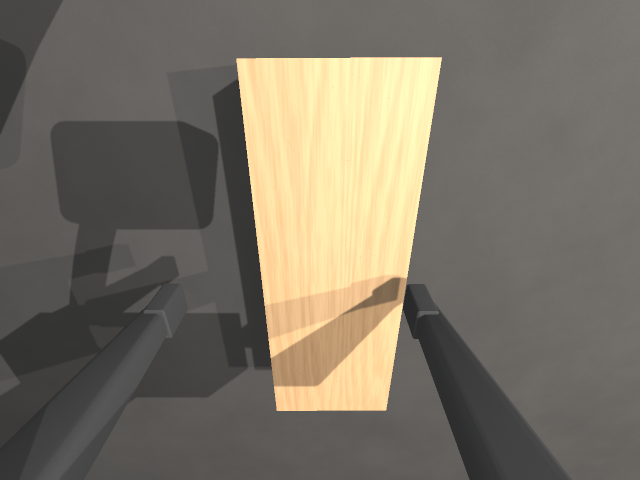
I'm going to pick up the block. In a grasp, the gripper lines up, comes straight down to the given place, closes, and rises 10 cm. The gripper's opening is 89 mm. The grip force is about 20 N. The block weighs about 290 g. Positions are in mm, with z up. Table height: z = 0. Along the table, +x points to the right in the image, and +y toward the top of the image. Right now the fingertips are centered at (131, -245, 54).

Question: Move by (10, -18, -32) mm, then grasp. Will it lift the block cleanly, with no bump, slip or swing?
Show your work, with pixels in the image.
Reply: Open fingertips: (234, 285) and (403, 286)
Their height above the table: 23 mm
Way in: clear.
The fingers overlap it by 23 mm from their tips.
Width at the pads: 61 mm
Once gripped, the pads press on it head-on.
Weight: about 290 g
Center of mass: (332, 260), 16 mm horizontally from the middle of where it's gripped
The pads can hold that.
Answer: Yes.

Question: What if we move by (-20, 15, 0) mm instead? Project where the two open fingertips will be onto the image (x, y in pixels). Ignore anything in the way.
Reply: (126, 265) and (357, 266)

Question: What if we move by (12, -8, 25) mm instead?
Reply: (197, 360) and (452, 361)

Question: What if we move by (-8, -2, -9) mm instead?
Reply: (175, 287) and (380, 287)

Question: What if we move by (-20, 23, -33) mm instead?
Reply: (160, 211) and (351, 212)
